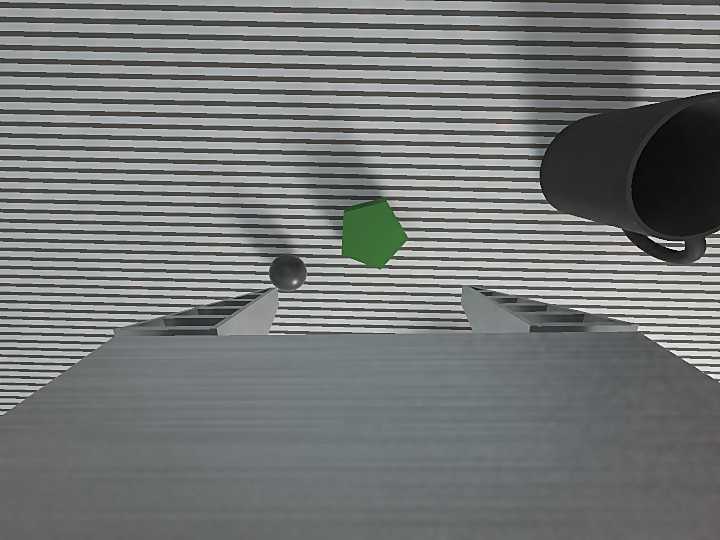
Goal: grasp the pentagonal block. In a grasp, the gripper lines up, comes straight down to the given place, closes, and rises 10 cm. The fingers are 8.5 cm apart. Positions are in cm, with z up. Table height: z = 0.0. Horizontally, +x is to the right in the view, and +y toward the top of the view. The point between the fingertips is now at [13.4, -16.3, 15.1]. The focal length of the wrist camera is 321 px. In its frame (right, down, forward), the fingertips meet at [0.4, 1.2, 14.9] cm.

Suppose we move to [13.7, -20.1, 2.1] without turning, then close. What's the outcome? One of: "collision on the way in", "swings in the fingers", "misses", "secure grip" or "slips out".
misses
